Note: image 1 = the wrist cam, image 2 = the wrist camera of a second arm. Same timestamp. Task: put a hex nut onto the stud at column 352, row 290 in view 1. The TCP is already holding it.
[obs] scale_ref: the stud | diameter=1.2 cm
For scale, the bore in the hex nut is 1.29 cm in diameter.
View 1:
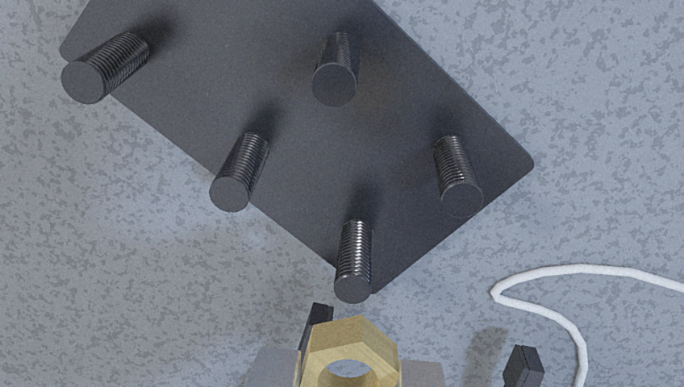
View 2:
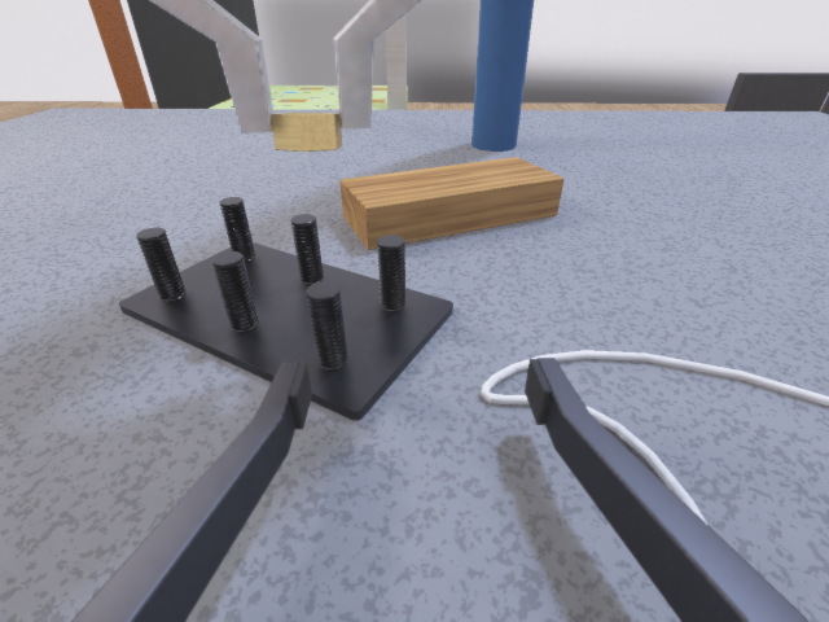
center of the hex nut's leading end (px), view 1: (349, 354)
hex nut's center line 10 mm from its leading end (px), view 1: (348, 384)
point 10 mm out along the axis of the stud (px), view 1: (350, 312)
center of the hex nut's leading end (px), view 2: (309, 148)
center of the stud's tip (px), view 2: (323, 289)
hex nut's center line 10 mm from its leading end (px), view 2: (306, 114)
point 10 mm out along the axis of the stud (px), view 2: (319, 263)
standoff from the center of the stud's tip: 43 mm
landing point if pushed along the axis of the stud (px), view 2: (324, 266)
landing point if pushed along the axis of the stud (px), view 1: (357, 245)
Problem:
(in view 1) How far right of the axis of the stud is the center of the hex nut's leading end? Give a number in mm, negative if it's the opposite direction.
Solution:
1
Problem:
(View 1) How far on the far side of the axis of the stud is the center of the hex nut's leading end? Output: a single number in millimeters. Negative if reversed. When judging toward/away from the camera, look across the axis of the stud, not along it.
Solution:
-17
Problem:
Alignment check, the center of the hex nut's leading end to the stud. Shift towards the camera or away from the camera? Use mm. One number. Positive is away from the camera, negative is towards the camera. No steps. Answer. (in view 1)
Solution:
17
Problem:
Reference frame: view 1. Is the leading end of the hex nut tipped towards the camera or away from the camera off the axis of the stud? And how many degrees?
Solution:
away, 9°
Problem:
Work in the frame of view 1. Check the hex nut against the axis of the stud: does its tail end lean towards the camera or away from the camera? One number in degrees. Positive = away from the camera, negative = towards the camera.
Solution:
-9
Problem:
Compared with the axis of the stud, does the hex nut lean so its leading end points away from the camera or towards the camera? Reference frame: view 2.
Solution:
towards
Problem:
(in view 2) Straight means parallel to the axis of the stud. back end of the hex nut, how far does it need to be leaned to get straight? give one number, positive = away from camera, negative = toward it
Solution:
-9°
